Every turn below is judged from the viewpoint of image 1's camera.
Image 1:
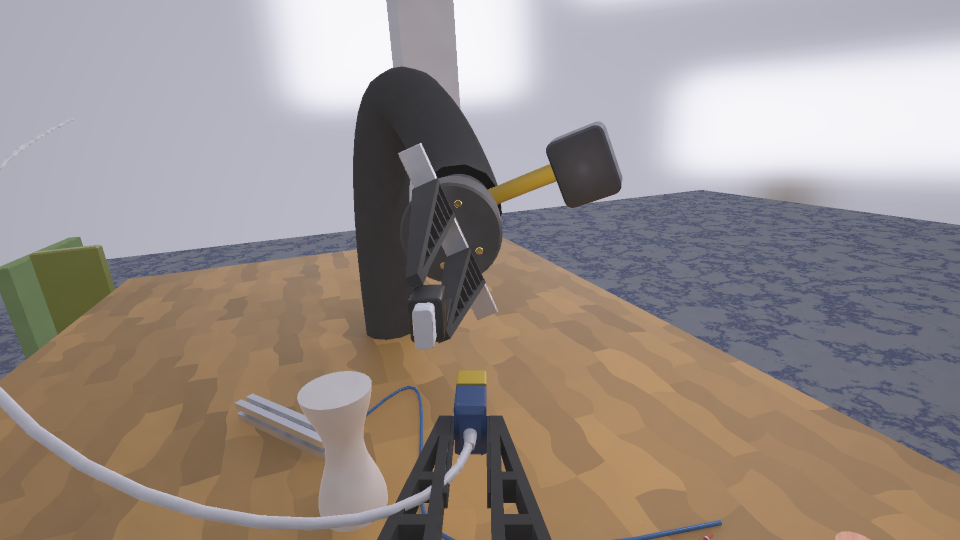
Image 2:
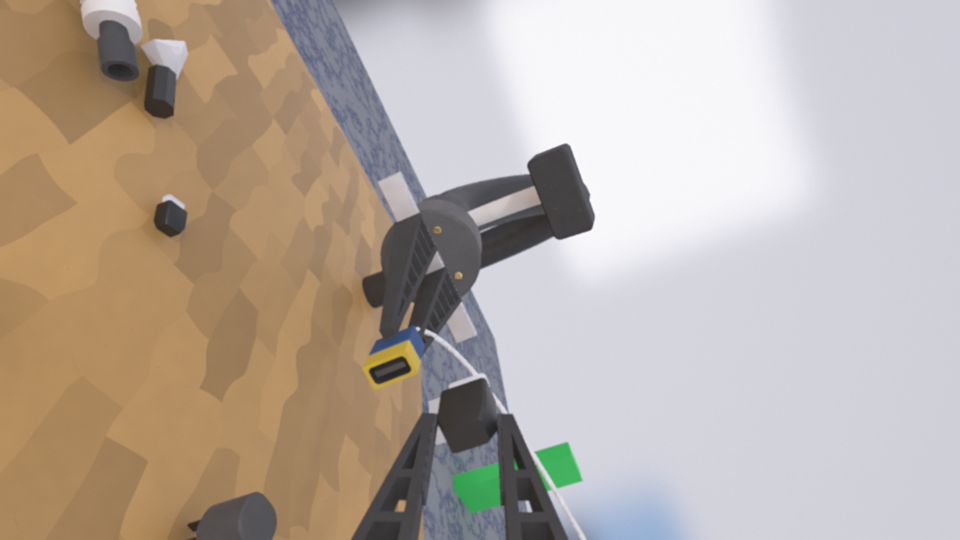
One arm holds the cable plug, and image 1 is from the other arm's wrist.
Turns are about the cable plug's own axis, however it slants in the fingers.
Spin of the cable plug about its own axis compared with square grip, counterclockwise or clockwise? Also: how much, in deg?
21 degrees clockwise
